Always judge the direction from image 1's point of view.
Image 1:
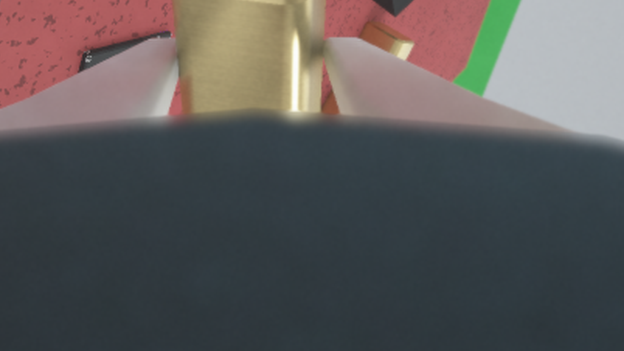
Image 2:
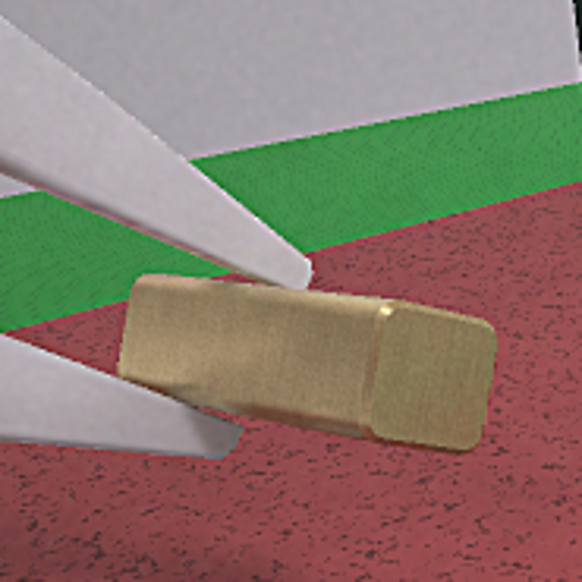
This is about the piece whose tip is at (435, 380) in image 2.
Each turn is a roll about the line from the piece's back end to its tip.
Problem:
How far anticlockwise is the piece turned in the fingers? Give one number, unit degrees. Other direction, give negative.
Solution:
-14
